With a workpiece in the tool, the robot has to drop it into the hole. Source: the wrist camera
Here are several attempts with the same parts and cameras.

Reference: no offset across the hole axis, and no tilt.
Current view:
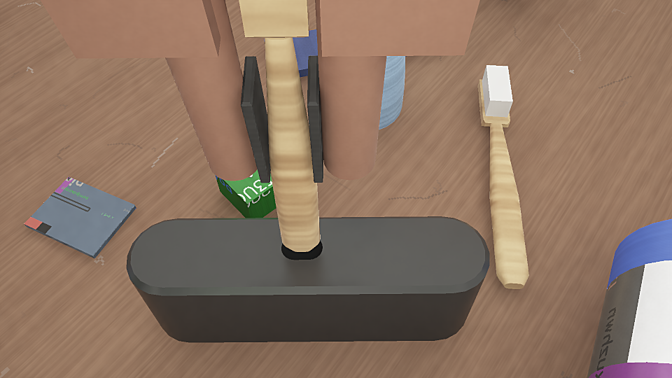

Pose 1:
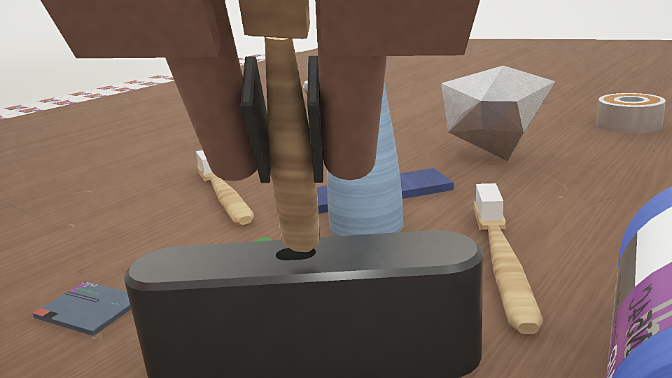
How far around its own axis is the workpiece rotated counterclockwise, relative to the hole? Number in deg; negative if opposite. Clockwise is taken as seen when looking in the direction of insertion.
-6

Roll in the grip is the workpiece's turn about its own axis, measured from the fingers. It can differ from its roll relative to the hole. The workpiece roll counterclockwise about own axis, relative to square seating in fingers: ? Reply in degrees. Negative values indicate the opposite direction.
-6

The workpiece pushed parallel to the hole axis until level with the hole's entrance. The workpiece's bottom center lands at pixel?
(303, 257)

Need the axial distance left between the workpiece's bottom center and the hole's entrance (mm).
4 mm

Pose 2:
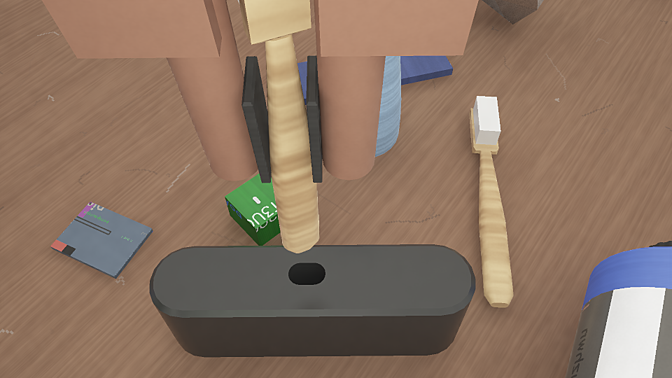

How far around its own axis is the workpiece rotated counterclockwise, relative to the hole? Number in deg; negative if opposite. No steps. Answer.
+23

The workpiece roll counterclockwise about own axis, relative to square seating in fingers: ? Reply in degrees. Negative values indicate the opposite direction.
+23

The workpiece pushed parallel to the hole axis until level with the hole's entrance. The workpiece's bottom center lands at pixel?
(305, 280)

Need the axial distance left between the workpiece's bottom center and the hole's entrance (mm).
22 mm

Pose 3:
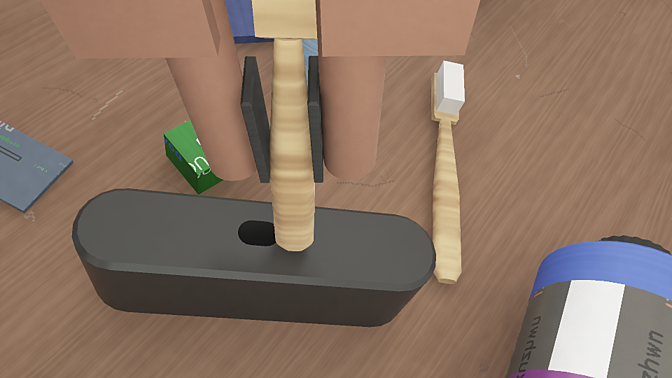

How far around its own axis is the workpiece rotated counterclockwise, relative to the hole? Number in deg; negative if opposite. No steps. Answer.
0

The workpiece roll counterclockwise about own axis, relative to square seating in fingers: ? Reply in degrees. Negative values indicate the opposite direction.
0

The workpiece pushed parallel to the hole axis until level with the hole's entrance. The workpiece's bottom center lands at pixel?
(294, 246)

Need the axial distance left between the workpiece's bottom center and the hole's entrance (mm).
1 mm

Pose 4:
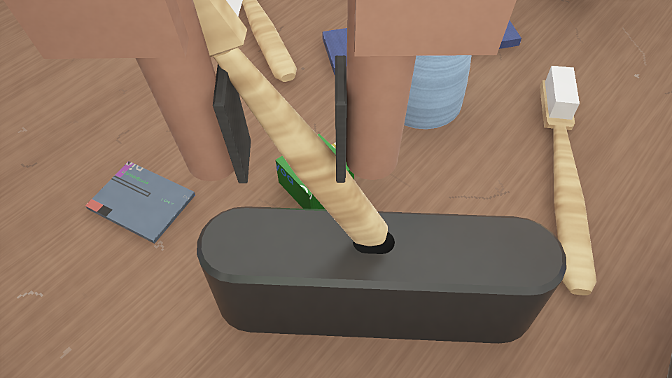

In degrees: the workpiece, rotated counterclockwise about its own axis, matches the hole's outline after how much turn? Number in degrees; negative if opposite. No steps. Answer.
+3

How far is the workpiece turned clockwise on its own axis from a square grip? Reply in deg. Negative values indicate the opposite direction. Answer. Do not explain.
+6

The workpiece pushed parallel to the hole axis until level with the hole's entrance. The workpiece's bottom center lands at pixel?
(374, 241)

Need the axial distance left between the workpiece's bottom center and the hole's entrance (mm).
1 mm

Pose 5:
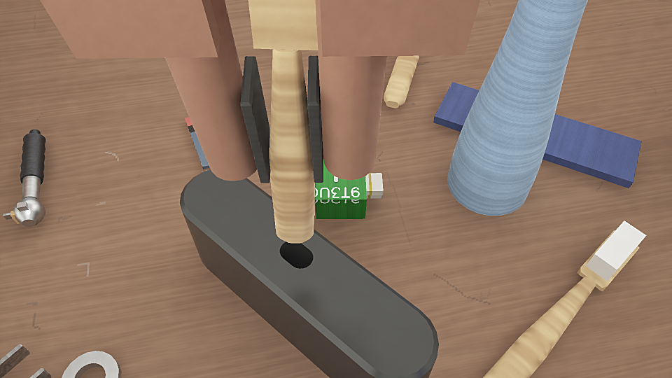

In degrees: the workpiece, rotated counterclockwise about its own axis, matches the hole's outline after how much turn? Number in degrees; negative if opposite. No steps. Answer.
-42

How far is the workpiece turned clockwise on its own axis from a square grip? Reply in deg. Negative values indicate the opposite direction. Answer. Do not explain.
0

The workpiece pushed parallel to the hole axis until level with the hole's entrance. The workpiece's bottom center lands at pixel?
(298, 269)

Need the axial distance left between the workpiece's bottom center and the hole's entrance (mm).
19 mm

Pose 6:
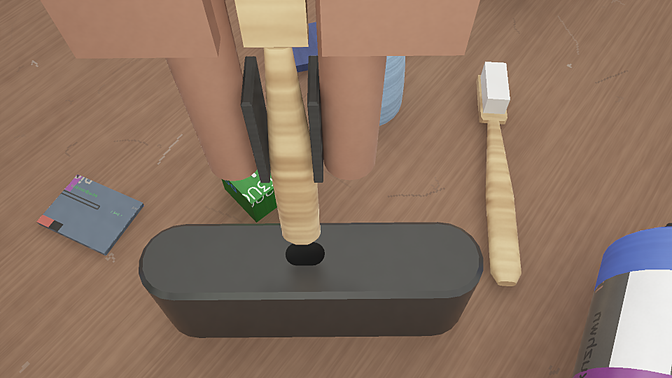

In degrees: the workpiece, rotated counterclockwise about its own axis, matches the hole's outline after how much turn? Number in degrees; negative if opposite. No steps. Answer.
0

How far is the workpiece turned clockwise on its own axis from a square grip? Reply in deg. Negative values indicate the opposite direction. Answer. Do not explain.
0

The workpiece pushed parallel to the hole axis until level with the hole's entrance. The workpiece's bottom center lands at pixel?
(304, 252)

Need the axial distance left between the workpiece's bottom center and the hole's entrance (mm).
9 mm

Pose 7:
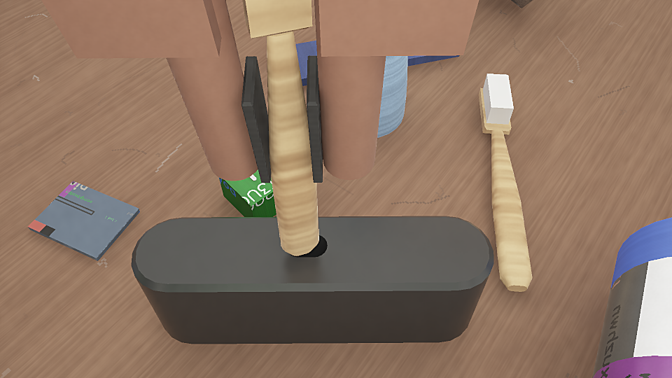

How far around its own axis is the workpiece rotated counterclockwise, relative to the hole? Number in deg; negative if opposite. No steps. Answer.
+17

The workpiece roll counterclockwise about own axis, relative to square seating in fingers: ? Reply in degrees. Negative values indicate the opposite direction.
+17

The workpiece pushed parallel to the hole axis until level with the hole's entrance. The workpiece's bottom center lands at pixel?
(300, 251)

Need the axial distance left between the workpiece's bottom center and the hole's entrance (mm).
1 mm
